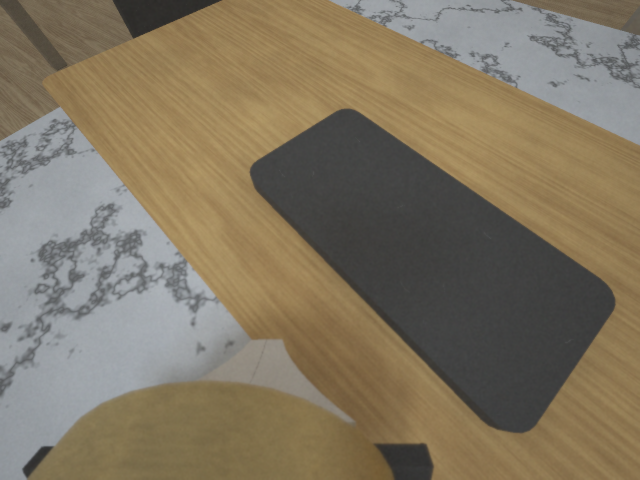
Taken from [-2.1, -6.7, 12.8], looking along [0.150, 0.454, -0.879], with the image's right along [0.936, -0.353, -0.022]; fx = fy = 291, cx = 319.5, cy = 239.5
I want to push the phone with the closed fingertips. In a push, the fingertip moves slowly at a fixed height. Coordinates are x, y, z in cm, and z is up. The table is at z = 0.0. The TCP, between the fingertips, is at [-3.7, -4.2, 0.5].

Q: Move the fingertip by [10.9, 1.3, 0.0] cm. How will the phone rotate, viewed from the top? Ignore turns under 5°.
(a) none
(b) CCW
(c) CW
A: b

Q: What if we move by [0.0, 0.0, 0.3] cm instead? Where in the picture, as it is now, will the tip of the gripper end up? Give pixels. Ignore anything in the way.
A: [266, 345]

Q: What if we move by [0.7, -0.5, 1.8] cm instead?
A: [281, 347]

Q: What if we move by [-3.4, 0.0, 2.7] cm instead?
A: [144, 375]
